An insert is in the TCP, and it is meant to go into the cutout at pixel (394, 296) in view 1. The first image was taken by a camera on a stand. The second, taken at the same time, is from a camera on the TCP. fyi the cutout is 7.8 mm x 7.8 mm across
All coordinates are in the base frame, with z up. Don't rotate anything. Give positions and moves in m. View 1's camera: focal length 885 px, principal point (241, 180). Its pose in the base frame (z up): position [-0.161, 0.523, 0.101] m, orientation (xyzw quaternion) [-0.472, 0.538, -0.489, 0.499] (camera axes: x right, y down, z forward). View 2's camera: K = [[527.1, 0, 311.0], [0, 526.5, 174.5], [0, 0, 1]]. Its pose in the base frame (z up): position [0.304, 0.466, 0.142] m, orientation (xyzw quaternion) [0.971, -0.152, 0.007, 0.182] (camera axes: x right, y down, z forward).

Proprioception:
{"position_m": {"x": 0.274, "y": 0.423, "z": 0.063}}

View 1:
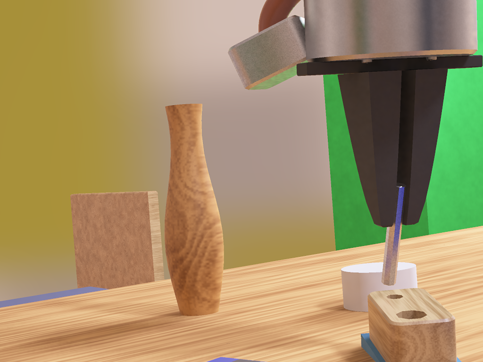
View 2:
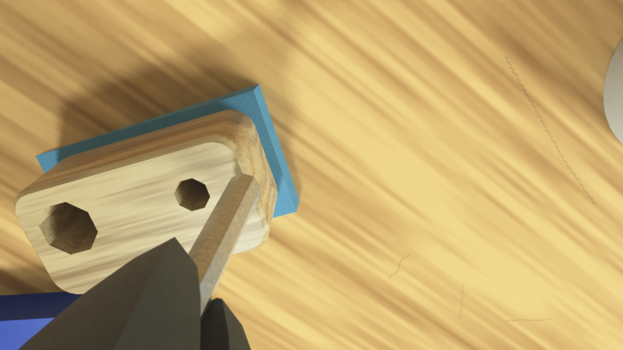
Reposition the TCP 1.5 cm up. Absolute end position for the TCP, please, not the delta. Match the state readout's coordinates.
{"x": 0.274, "y": 0.423, "z": 0.078}
